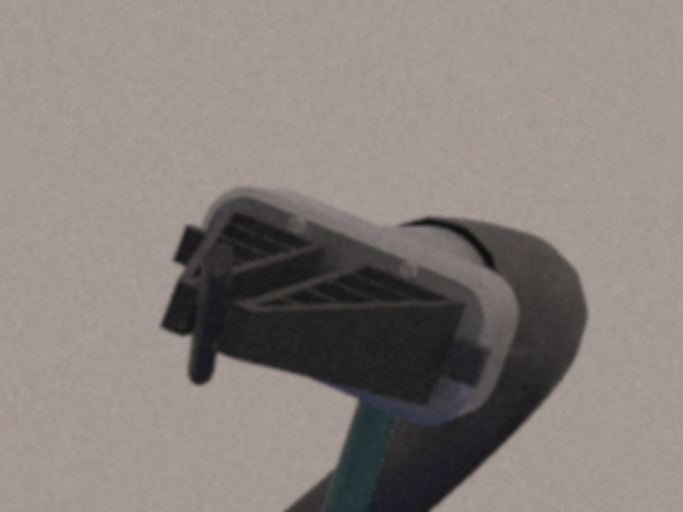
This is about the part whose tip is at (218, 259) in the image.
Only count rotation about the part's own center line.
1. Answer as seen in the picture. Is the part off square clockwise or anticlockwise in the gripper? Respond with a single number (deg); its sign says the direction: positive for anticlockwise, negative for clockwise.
21
